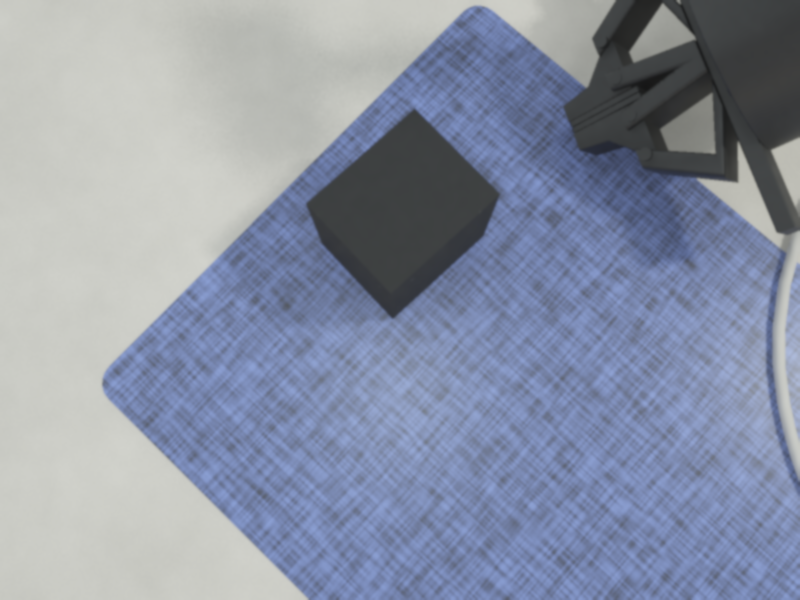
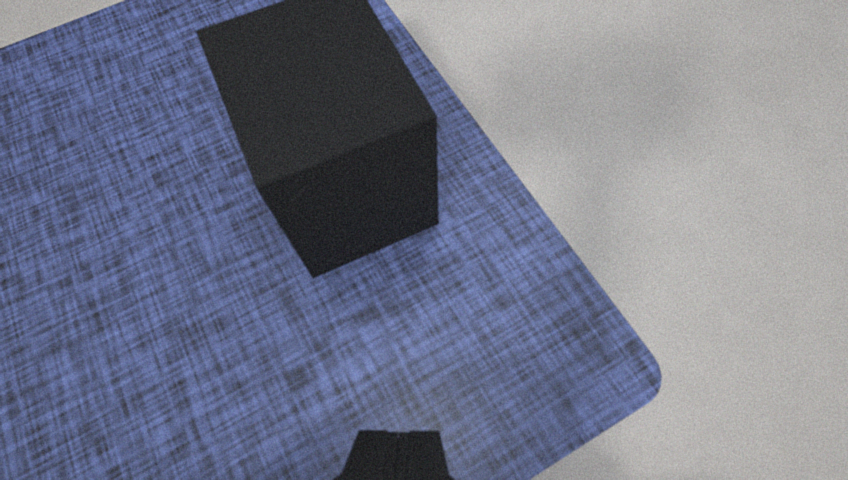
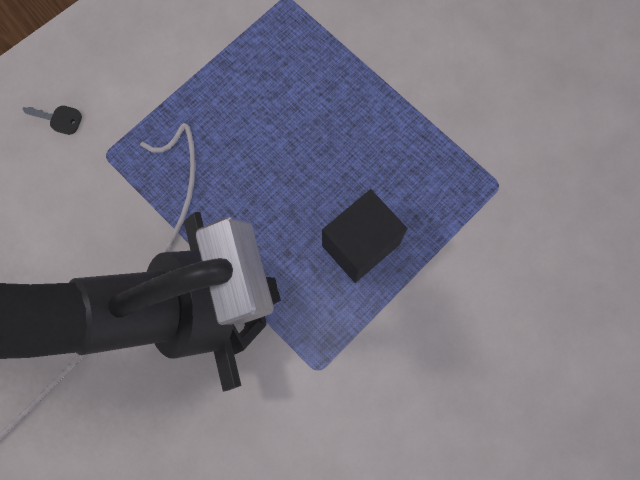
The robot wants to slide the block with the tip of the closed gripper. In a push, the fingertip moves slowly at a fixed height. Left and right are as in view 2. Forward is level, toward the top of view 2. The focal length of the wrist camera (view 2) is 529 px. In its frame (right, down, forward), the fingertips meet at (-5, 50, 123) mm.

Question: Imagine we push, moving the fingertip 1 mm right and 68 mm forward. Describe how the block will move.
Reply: It slides, and turns counterclockwise by about 15° (seen from above).
